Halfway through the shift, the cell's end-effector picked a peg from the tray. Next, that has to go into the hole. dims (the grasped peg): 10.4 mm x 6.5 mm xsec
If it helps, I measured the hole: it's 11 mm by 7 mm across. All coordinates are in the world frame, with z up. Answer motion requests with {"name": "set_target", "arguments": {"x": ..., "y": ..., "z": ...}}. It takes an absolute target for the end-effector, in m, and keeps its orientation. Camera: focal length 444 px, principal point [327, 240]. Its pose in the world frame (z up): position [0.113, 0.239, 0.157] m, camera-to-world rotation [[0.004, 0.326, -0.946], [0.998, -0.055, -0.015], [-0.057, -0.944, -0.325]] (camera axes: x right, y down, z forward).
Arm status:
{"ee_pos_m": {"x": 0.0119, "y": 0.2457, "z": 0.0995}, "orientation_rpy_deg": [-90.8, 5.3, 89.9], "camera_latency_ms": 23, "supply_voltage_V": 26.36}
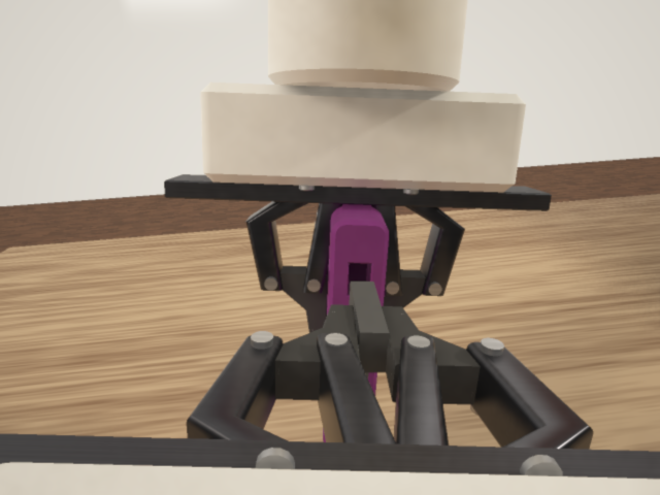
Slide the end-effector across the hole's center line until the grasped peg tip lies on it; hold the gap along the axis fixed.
{"name": "set_target", "arguments": {"x": 0.0119, "y": 0.2463, "z": 0.0985}}
